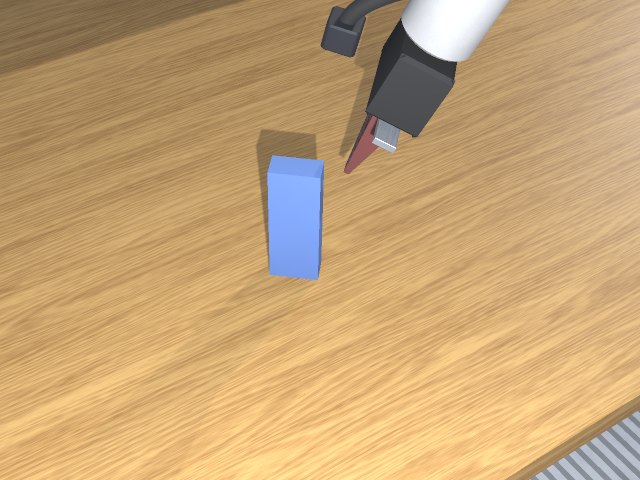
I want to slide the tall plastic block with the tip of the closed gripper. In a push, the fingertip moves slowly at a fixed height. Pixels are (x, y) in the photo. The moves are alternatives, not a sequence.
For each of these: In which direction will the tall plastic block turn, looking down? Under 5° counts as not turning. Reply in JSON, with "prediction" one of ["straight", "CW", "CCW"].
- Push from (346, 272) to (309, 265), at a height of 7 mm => {"prediction": "straight"}
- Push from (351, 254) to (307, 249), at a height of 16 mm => {"prediction": "CCW"}
